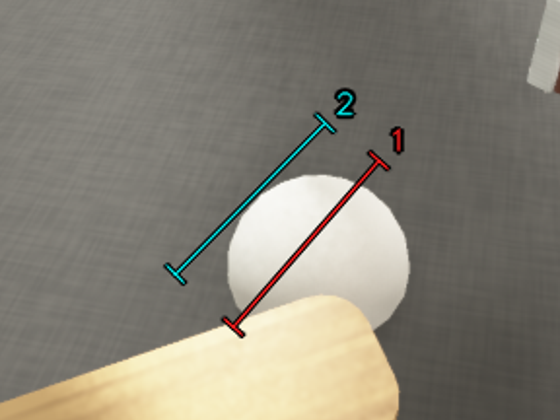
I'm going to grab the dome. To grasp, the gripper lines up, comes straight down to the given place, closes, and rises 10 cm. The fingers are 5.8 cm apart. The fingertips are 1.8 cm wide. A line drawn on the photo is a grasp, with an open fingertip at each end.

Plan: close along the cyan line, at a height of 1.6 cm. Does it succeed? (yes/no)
no
